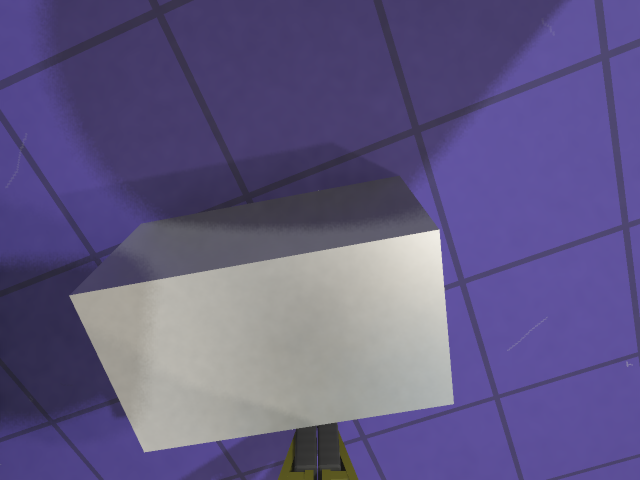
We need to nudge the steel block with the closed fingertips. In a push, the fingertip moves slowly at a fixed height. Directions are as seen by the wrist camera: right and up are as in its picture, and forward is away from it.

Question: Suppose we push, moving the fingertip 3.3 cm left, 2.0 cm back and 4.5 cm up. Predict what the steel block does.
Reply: It slides, and turns clockwise by about 40° (seen from above).

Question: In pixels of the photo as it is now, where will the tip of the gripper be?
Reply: [186, 277]

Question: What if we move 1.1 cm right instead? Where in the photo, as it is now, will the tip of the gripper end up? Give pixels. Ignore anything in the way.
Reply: [354, 420]

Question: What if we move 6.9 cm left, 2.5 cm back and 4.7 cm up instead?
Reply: [38, 273]
